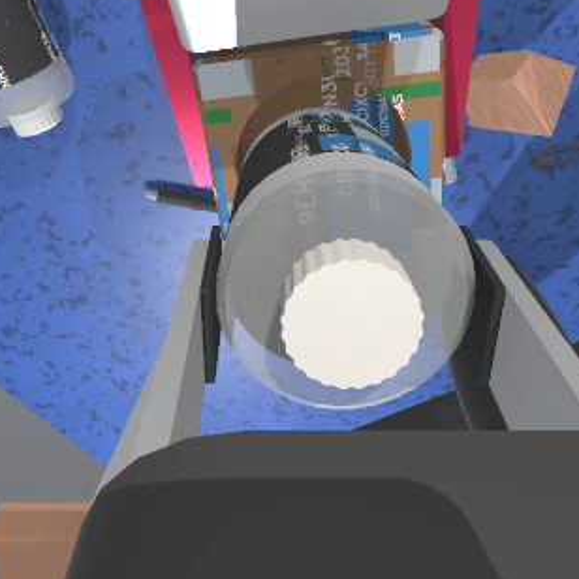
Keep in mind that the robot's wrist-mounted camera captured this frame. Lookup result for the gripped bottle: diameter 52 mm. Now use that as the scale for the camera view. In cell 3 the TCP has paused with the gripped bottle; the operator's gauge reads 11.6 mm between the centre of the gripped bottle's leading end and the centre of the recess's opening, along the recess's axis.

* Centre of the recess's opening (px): x=323, y=164
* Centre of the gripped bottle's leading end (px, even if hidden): x=318, y=186
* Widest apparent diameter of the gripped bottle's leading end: 146 px
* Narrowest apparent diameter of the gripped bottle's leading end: 141 px
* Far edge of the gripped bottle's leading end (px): x=331, y=254
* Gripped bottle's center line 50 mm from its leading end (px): x=329, y=231
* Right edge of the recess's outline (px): x=411, y=147
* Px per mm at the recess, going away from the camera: 2.8
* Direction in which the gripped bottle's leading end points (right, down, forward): [0.01, -0.35, 0.94]
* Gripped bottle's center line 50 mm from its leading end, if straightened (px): x=329, y=253
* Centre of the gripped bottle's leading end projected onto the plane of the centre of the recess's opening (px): x=316, y=174

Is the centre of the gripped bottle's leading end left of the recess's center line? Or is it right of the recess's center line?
Left

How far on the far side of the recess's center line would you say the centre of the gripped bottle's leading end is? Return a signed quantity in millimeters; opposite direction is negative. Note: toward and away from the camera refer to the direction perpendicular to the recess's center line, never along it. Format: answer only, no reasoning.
+3

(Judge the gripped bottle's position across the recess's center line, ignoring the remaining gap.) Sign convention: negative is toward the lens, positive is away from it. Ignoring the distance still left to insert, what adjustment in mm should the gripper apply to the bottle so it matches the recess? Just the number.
-3

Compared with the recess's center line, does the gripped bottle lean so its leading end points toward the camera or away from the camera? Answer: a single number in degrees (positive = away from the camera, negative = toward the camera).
+7
